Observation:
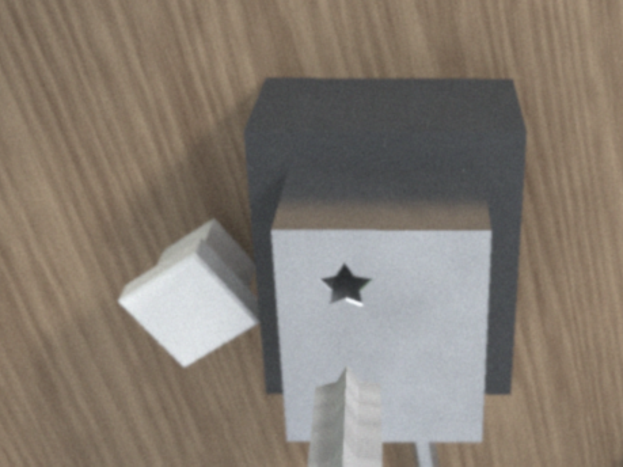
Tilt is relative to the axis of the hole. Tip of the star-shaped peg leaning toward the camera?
No
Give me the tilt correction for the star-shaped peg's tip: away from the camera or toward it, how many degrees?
Toward the camera, 5.8°
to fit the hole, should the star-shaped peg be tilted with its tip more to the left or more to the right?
right
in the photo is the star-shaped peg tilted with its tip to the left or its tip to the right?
left
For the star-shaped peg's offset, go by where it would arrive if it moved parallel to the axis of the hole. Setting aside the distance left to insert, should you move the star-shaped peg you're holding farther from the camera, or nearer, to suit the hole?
Farther
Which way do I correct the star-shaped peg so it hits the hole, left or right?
left
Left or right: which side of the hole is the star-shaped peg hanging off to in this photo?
right
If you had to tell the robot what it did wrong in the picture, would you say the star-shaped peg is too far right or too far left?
I'd say it's too far right.
